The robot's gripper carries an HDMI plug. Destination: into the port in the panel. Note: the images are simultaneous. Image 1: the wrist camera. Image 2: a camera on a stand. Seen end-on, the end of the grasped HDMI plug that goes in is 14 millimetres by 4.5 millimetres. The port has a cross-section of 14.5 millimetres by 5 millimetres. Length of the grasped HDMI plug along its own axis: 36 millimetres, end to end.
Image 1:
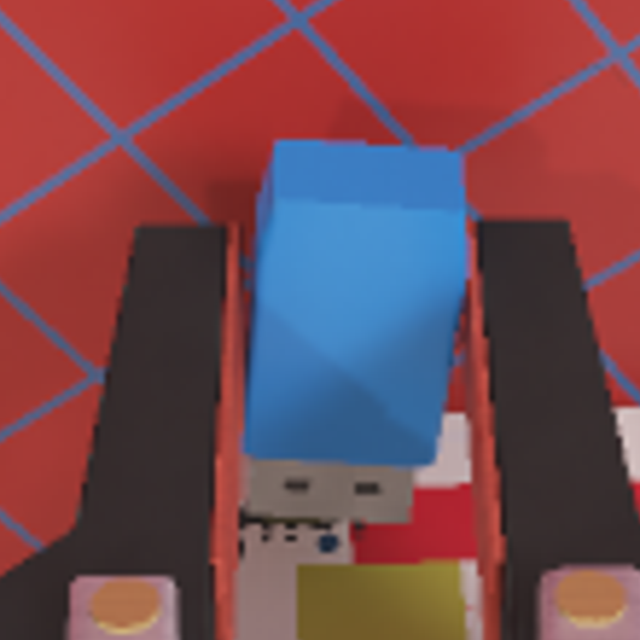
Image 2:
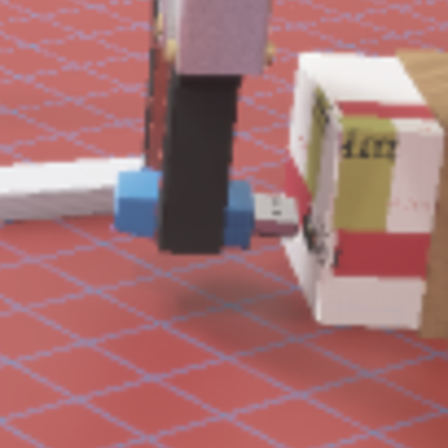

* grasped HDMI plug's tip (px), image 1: [328, 503]
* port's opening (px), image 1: [326, 502]
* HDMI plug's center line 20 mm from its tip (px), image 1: [349, 332]
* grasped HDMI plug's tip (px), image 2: [295, 220]
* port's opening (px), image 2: [308, 236]
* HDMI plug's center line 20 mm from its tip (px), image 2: [196, 209]
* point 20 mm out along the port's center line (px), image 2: [209, 231]
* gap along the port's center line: 3.0 mm
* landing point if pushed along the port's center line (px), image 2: [310, 221]
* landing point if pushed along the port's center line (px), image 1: [328, 527]
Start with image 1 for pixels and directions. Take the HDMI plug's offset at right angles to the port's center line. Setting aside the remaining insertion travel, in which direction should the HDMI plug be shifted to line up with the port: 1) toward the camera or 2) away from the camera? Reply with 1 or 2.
2
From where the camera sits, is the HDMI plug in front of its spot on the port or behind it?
in front
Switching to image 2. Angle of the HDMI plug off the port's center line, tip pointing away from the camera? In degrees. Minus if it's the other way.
-5
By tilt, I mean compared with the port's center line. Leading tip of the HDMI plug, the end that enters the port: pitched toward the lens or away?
Toward the lens
